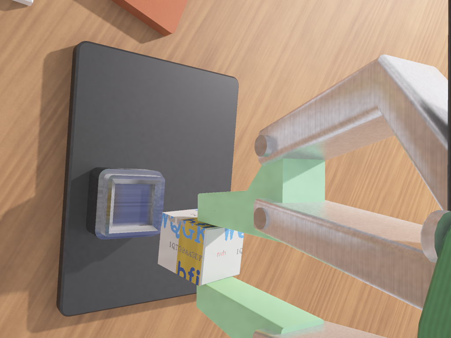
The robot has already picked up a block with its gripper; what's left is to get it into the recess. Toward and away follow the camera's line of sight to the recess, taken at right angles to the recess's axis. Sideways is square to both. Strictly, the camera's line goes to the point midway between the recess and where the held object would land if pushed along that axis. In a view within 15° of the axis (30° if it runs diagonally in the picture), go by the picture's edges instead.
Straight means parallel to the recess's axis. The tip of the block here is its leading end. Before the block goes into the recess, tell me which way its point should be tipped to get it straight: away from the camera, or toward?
Away

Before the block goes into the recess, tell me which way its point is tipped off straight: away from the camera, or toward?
Toward

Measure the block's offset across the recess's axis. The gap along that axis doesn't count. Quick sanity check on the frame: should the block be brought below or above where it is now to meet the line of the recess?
Above
